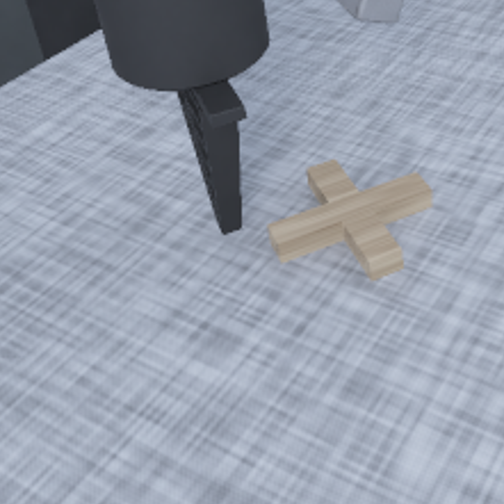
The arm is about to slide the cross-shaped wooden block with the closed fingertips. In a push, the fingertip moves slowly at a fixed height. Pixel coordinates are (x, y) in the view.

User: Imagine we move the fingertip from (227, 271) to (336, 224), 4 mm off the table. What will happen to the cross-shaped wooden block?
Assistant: It slides along with almost no turn.
